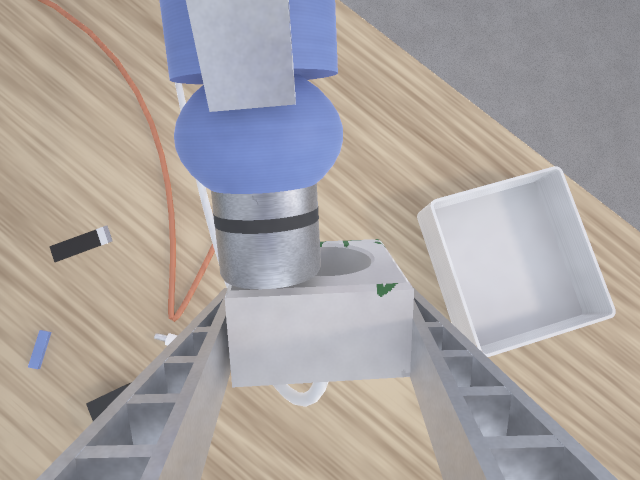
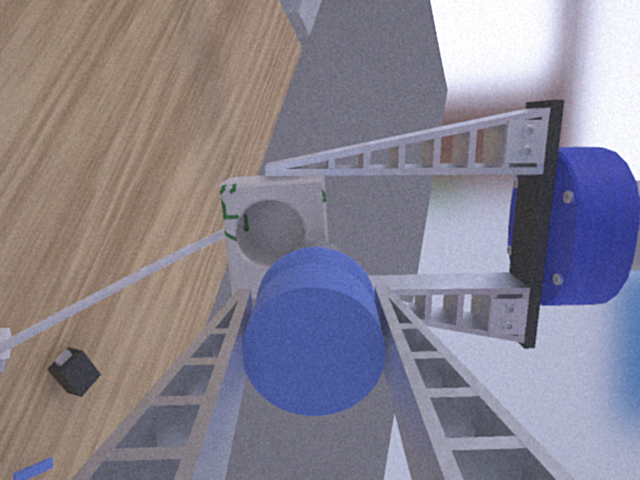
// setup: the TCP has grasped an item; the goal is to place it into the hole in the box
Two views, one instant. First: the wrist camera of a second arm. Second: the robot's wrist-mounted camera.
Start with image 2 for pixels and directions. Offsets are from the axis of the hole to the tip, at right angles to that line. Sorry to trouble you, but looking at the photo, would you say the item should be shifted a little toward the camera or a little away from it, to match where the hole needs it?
toward

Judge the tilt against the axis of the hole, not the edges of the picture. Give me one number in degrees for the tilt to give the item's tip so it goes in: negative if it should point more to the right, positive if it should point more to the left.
+2°

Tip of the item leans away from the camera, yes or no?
No

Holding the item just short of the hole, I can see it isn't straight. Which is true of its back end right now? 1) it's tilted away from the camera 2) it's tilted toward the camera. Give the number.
1

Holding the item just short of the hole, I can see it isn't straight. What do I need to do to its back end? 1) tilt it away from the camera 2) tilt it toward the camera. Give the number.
2

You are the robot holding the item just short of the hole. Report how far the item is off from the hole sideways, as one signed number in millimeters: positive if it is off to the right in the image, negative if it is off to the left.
+21 mm
